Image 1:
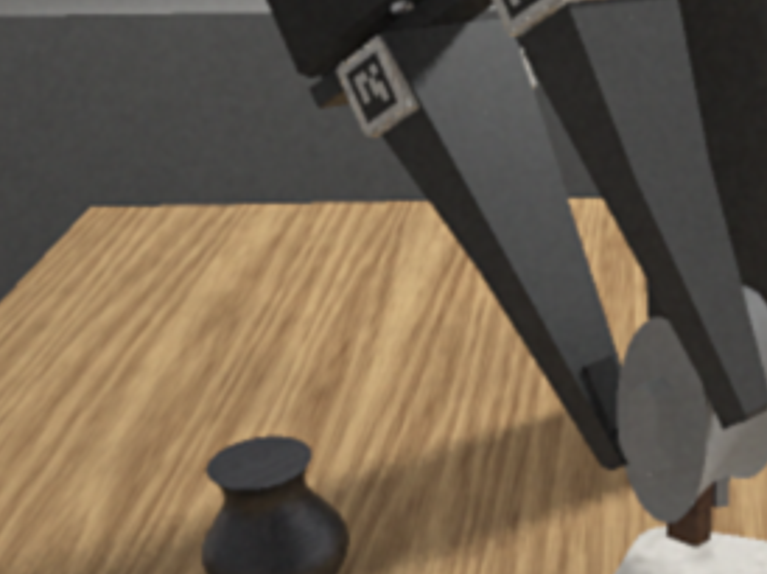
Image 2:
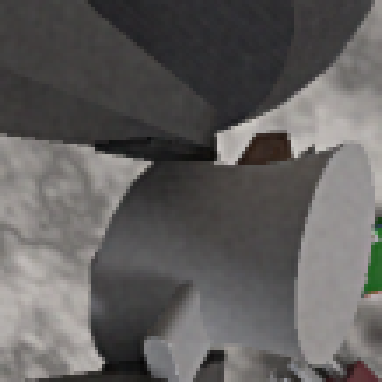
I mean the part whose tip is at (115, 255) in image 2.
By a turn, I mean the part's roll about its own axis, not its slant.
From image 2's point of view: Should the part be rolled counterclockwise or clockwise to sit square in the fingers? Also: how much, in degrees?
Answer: Clockwise, 31°

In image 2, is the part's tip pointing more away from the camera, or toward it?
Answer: Away

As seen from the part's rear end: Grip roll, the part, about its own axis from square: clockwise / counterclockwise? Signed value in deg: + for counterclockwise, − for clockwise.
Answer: 31

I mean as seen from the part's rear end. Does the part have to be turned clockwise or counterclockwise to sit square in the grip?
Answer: Clockwise

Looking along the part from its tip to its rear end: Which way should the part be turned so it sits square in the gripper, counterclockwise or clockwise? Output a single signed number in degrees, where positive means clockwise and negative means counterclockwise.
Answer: -31
